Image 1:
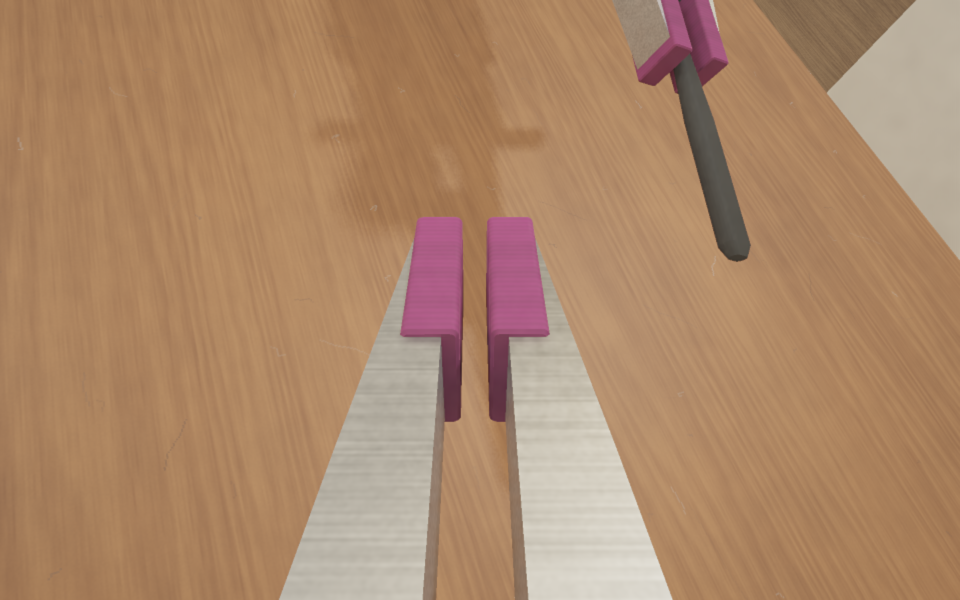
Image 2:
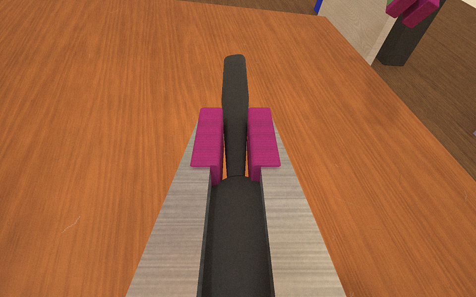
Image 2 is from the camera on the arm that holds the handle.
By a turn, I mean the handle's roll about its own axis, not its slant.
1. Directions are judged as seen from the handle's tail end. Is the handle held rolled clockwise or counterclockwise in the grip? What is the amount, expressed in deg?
Counterclockwise, 8 deg

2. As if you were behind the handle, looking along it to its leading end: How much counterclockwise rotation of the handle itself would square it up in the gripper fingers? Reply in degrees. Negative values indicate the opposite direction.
-8

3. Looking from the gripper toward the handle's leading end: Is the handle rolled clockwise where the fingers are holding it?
No
